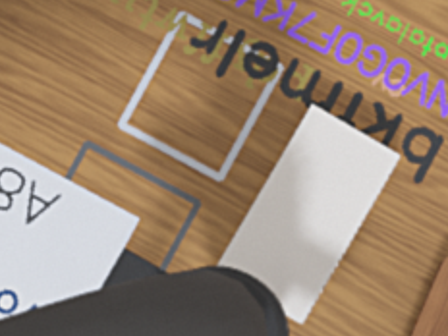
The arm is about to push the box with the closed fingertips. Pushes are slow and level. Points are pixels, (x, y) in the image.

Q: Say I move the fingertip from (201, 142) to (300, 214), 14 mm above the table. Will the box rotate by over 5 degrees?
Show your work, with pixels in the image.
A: In the image, it goes mostly right.
The center of mass is at (307, 216).
The push's line passes through the center of mass.
Pushing right, through the center of mass, slides it with almost no turn.
Answer: No
